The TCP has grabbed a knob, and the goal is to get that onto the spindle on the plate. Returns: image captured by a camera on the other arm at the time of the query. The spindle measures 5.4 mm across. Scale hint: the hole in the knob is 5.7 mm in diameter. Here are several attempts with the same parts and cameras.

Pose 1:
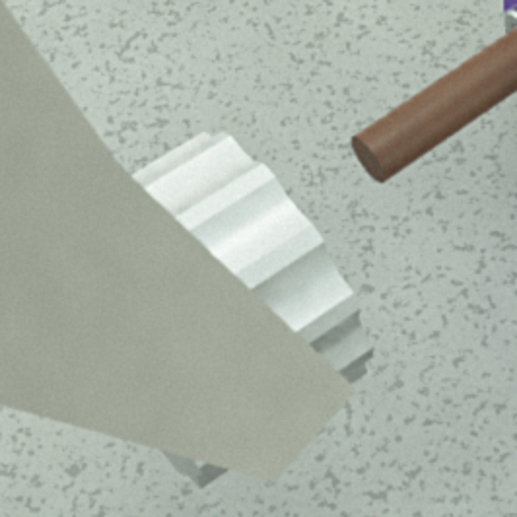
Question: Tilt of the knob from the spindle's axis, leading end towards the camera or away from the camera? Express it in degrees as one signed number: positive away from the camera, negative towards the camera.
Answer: 2.3

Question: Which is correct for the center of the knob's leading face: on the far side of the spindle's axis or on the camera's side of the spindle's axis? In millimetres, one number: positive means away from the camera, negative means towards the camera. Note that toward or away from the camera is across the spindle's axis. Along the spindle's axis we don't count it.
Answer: 4.9

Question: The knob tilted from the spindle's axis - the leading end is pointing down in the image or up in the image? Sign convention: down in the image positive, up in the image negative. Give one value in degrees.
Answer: 1.5
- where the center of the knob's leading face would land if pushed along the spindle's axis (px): (374, 194)
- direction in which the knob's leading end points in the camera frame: [0.76, -0.56, 0.33]

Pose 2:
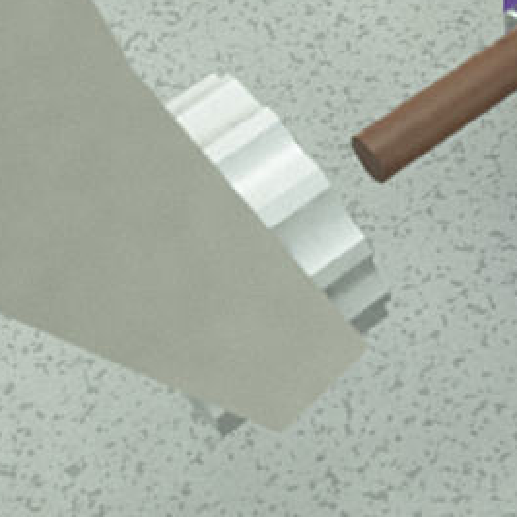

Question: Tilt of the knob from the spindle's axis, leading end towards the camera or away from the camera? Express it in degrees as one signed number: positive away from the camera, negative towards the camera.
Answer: -2.7

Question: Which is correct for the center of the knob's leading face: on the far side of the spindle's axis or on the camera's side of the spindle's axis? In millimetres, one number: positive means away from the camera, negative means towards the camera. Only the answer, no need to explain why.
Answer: 1.3

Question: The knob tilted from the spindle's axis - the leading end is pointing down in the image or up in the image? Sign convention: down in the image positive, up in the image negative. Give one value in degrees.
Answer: -0.9
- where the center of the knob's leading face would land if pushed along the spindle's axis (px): (361, 157)
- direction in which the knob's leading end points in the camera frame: [0.76, -0.60, 0.24]

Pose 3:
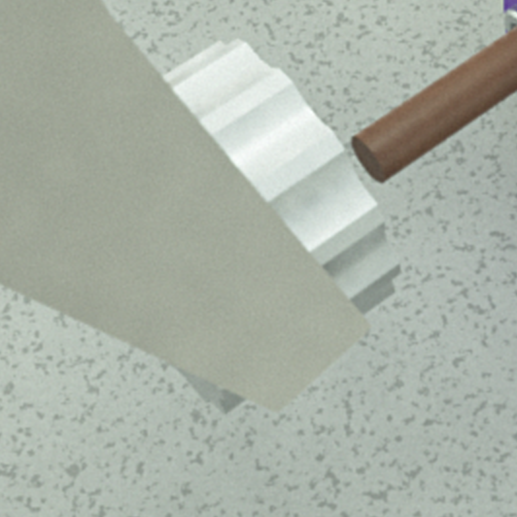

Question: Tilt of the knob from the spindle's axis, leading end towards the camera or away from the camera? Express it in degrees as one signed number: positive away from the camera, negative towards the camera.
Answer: 0.0

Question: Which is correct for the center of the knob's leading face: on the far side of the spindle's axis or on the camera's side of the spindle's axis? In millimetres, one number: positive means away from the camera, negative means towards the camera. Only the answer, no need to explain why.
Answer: -2.0

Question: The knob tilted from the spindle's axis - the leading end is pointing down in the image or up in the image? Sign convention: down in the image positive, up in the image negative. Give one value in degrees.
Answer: 0.0
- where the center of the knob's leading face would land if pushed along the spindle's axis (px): (358, 136)
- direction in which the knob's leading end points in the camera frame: [0.76, -0.59, 0.29]

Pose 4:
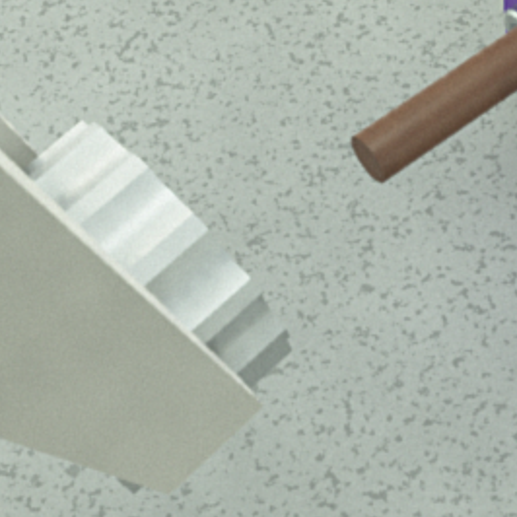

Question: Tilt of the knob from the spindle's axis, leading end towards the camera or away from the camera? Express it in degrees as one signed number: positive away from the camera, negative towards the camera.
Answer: -2.5

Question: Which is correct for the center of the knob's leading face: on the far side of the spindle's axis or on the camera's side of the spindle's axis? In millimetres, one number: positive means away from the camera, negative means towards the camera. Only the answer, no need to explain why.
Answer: 0.7

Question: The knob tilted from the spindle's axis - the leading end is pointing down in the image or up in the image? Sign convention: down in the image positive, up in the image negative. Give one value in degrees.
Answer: -6.9
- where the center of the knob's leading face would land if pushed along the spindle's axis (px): (347, 133)
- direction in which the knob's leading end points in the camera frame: [0.70, -0.68, 0.22]

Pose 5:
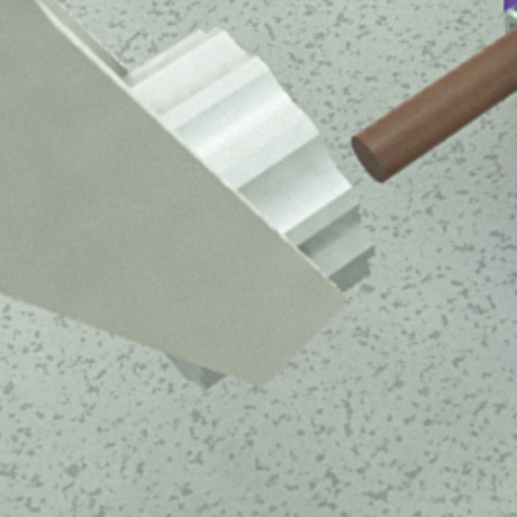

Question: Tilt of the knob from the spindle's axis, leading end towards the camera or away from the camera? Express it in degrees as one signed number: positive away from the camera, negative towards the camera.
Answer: 0.0

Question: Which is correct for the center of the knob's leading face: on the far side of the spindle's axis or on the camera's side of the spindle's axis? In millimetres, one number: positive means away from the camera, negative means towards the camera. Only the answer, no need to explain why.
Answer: 3.1

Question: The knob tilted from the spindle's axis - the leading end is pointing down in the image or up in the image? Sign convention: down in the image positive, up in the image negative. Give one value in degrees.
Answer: 0.0
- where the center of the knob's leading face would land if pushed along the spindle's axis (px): (332, 124)
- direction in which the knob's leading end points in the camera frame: [0.76, -0.59, 0.29]

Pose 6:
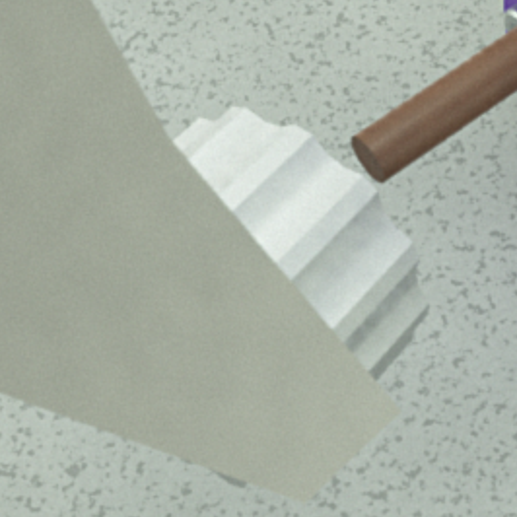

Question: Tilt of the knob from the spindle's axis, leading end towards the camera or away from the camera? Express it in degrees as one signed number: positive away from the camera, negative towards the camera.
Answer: 17.2

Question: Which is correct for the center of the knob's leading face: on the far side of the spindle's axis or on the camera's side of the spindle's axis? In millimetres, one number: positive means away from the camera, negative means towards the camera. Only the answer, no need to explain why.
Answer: -3.1

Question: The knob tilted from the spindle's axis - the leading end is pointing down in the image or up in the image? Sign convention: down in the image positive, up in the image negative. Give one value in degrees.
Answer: -8.9
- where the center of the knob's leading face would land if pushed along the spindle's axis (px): (390, 176)
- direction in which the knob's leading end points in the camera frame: [0.53, -0.67, 0.52]
